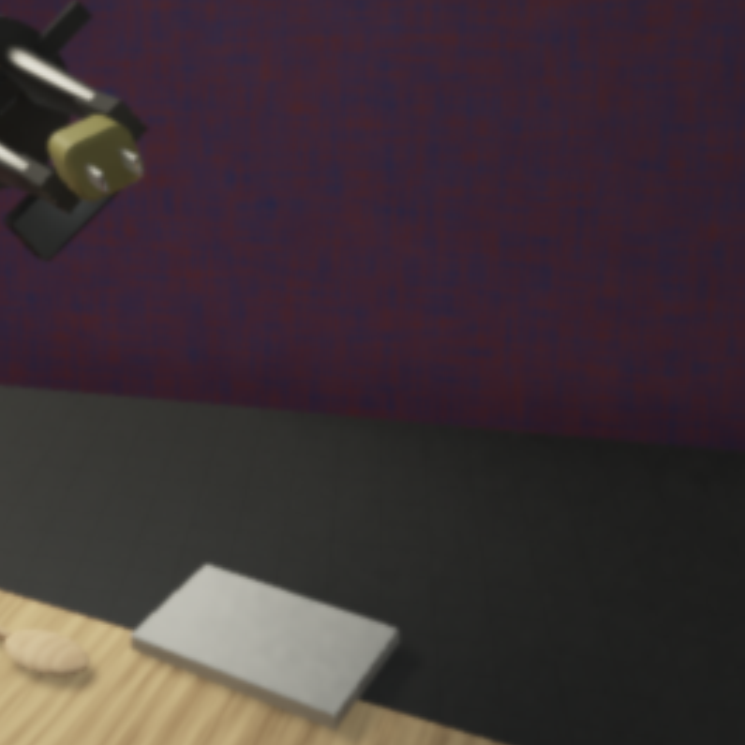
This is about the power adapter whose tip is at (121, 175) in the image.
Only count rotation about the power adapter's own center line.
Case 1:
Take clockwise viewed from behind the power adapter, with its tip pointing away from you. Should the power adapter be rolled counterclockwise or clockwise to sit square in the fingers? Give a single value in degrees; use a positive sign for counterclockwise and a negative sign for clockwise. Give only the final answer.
-21
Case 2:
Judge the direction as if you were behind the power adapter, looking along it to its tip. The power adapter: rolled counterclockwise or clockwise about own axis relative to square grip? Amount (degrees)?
Counterclockwise, 21°
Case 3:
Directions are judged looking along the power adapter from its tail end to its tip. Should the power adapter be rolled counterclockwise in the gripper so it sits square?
No
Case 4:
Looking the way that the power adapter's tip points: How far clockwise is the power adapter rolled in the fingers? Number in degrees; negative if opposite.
-21
